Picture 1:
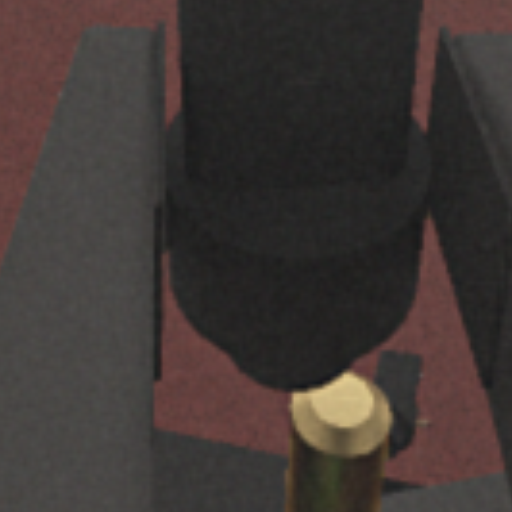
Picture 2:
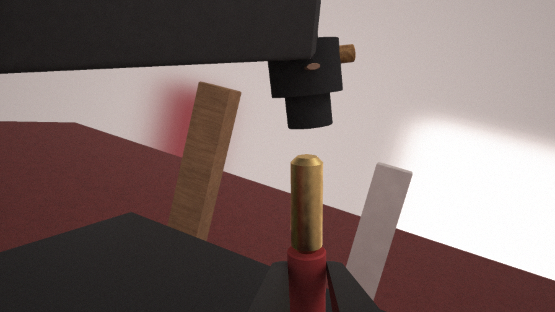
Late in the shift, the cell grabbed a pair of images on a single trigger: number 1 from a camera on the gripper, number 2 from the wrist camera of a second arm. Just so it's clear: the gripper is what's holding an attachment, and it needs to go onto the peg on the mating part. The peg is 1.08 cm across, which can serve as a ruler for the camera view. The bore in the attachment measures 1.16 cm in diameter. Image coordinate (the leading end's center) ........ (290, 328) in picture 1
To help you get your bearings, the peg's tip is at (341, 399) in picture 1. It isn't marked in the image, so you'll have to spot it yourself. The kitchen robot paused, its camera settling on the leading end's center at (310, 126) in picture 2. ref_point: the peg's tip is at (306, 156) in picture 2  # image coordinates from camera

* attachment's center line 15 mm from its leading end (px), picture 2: (305, 81)
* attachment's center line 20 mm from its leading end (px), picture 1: (293, 204)
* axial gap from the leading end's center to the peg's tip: 9.2 mm

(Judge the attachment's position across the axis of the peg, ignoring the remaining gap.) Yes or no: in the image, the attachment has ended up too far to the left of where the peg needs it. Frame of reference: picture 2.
No

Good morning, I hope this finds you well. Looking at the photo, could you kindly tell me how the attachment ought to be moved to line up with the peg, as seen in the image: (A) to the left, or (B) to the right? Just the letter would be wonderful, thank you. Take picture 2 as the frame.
A
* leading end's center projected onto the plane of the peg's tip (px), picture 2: (310, 152)
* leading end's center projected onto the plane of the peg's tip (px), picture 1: (287, 386)

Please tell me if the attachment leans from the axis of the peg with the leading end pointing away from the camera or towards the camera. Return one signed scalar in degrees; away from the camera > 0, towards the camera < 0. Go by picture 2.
-1

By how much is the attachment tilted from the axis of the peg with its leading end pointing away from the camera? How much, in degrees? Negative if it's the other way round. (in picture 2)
-1
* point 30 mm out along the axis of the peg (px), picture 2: (307, 62)

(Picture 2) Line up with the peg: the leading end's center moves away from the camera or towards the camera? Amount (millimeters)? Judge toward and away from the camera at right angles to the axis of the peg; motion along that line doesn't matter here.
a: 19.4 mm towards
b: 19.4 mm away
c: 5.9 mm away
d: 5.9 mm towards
d

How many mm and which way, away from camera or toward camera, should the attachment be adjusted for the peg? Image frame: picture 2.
5.9 mm toward the camera.

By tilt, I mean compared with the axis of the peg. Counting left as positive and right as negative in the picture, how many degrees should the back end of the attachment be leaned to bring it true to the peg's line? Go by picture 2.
-6°

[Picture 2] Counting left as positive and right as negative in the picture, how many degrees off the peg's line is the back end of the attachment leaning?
6°

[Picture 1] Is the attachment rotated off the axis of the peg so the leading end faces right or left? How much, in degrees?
1° right
